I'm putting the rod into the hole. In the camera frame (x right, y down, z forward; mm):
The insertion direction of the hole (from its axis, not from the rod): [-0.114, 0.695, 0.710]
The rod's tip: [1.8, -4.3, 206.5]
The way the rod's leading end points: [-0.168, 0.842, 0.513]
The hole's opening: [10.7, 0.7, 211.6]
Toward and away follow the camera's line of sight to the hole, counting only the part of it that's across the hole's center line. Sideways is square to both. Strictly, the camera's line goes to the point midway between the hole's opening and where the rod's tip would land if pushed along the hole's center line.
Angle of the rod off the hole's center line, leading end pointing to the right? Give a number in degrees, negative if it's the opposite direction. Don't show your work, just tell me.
-1
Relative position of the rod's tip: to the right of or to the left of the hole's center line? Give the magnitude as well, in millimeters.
Left, 9.6 mm
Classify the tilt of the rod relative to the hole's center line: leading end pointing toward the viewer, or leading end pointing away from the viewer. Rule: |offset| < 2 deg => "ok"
Toward
